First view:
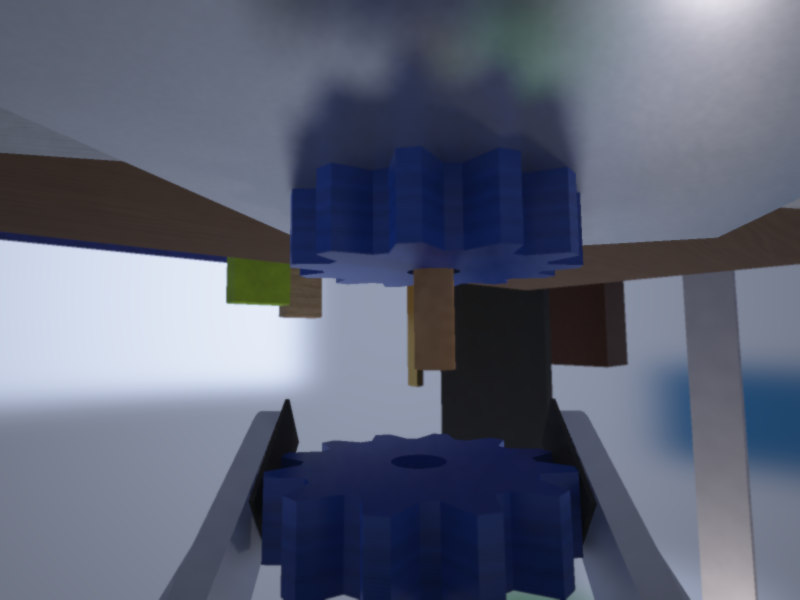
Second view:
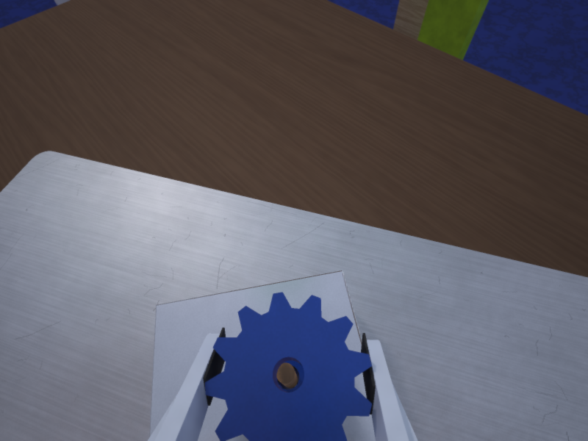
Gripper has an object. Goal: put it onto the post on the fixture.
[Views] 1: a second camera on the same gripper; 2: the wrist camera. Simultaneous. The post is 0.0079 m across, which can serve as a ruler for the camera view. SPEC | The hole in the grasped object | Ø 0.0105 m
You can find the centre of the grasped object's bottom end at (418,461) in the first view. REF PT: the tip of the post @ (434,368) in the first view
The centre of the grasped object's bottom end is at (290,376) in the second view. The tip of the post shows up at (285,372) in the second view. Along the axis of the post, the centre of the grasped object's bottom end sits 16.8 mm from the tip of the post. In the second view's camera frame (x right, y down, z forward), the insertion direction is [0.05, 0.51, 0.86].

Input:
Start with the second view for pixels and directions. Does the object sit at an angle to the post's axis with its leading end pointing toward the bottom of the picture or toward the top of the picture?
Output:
Up
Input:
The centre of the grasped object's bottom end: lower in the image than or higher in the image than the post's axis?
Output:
Lower
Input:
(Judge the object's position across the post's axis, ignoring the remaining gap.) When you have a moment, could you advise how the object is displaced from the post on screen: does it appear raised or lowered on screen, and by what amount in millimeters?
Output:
Lowered, 2.5 mm
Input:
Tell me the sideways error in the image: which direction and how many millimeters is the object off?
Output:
Right, 3.2 mm
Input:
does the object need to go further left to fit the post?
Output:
yes
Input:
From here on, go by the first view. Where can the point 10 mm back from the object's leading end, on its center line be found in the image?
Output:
(419,518)
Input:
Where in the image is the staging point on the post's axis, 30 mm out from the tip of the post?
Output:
(437,530)
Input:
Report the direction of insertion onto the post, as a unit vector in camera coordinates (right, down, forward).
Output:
[-0.01, -1.00, 0.08]
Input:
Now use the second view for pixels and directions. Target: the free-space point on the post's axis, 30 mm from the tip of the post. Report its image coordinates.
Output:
(279,364)
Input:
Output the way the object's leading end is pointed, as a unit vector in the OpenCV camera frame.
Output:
[0.05, 0.48, 0.88]
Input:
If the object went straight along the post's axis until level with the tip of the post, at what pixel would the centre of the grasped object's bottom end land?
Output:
(293,379)
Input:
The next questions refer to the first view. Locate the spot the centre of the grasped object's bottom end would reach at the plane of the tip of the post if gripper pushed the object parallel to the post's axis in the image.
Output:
(417,369)
